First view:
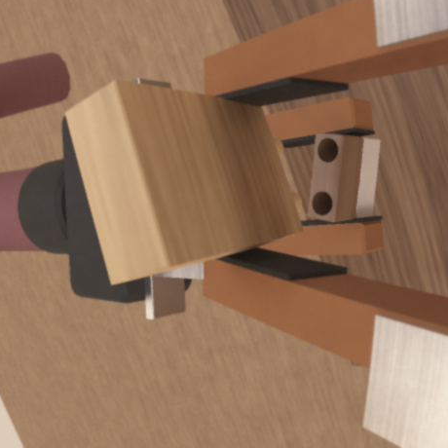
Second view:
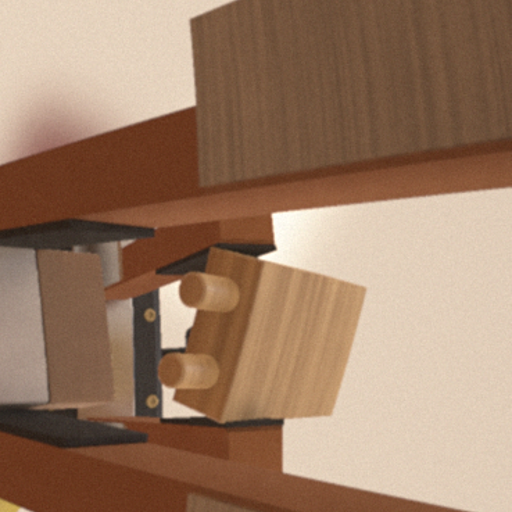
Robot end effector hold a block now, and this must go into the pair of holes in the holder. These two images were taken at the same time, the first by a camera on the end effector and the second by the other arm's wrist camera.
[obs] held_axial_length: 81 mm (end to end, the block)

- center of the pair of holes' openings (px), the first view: (325, 176)
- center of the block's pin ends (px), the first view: (282, 175)
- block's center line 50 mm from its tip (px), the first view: (196, 179)
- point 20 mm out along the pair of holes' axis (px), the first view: (294, 177)
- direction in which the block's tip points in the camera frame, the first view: [0.68, -0.01, 0.74]
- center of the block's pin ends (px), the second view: (180, 330)
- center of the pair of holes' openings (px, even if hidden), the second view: (92, 331)
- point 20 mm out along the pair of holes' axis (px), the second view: (160, 333)
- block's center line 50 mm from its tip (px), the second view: (283, 340)
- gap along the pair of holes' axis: 25 mm
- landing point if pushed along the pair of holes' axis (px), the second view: (97, 328)
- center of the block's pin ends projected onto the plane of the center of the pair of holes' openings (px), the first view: (320, 175)

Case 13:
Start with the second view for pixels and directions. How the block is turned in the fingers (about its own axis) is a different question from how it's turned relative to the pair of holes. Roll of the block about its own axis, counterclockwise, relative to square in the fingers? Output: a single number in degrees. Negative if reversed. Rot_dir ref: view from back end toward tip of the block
20

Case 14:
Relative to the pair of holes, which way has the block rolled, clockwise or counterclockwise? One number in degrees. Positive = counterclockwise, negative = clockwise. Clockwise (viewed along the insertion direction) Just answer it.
27

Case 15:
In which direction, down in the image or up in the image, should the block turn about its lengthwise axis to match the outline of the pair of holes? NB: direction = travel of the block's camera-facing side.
up

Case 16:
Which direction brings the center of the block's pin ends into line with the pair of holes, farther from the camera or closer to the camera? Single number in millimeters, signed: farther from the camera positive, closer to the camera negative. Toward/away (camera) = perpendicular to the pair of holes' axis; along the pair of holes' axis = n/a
2

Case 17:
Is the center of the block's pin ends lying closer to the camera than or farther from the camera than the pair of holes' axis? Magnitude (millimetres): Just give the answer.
closer, 2 mm

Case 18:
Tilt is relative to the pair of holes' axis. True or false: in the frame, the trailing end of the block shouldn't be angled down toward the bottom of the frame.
True

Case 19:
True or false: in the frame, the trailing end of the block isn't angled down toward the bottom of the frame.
False

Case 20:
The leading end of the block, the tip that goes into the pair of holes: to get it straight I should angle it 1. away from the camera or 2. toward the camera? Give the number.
1
